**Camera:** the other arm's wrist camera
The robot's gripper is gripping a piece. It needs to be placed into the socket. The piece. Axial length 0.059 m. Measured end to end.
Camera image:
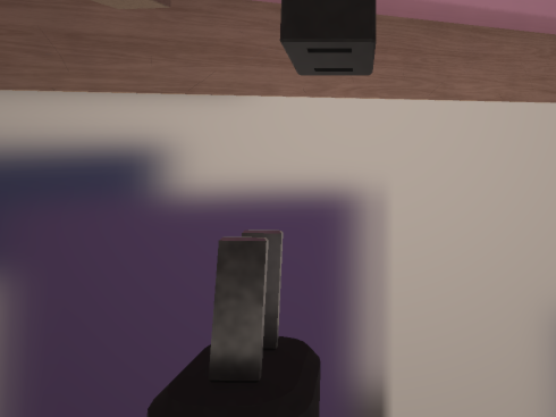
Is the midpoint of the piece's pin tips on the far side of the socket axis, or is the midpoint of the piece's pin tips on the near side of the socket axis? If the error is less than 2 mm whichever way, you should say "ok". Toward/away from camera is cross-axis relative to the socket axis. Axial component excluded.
near side
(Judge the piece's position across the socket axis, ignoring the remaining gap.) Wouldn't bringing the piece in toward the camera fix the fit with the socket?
No
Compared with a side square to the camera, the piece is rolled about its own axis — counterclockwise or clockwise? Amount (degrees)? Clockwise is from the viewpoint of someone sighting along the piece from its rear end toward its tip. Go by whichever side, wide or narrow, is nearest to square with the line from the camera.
12 degrees counterclockwise
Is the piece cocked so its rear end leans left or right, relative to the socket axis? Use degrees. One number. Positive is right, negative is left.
-1
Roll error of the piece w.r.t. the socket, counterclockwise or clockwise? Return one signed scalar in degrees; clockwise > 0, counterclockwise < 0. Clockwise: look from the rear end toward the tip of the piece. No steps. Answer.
0
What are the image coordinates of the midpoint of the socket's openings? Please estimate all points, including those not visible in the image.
x=331, y=60
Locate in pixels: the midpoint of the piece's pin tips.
x=254, y=233
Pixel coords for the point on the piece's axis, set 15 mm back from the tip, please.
x=247, y=346
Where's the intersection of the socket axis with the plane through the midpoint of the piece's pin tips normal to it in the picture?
x=329, y=229
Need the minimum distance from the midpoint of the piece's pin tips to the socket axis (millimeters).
12.6
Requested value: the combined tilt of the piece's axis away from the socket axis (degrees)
1
